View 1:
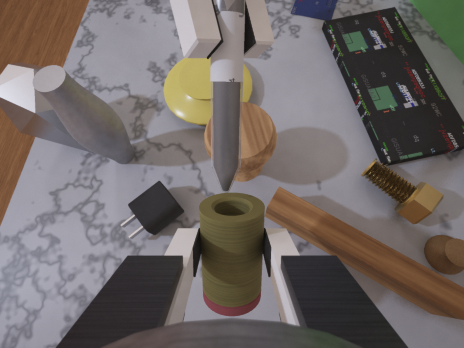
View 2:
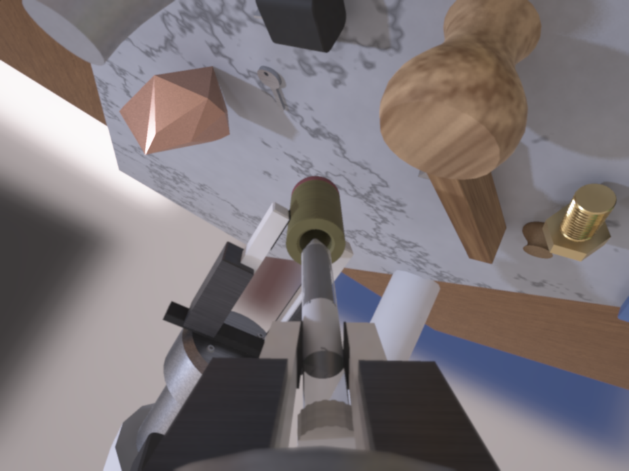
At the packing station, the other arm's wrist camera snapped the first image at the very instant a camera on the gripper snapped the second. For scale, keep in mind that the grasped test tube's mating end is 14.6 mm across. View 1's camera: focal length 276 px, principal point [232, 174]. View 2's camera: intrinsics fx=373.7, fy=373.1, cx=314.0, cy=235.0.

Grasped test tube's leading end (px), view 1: [225, 191]
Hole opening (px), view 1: [231, 205]
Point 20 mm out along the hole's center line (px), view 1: [231, 168]
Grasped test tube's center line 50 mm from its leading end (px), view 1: [226, 89]
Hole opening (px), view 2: [315, 244]
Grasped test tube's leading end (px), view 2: [315, 241]
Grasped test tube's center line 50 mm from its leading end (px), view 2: [319, 306]
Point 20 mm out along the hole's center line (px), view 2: [315, 266]
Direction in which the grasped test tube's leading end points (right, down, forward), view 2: [-0.03, -0.52, 0.85]
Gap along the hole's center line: 5.8 mm
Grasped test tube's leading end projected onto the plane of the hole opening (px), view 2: [315, 235]
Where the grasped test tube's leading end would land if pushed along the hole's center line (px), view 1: [225, 201]

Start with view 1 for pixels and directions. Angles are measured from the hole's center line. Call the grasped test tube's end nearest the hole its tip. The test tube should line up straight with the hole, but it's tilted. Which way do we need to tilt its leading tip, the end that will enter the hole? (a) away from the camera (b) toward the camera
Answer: a

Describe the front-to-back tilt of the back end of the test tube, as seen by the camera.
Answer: Leaning away from the camera

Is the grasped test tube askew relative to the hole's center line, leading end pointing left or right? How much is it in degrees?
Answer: Left, 1°

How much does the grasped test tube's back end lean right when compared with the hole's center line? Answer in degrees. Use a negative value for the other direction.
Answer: 1

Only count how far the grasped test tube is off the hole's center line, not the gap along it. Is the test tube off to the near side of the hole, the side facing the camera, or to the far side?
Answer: far

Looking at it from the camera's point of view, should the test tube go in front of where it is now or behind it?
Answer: front
